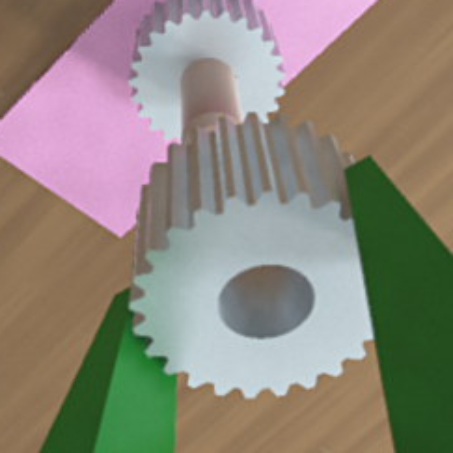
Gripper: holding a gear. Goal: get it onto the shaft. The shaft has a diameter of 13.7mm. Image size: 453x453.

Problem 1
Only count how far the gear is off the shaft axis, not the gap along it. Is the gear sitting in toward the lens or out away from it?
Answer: in
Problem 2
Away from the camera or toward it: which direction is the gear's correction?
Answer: Away from the camera.
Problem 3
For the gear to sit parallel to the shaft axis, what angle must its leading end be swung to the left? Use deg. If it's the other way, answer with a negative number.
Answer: 0
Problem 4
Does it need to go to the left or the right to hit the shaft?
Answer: left
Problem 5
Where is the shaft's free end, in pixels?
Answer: (213, 145)
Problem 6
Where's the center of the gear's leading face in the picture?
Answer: (251, 210)
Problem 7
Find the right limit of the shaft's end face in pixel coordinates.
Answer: (236, 142)
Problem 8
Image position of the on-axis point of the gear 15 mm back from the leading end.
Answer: (262, 274)
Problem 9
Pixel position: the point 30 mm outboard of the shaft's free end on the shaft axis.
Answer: (222, 241)
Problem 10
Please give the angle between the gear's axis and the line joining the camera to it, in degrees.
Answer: 39°
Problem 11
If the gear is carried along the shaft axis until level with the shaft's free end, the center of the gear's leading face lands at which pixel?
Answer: (238, 124)
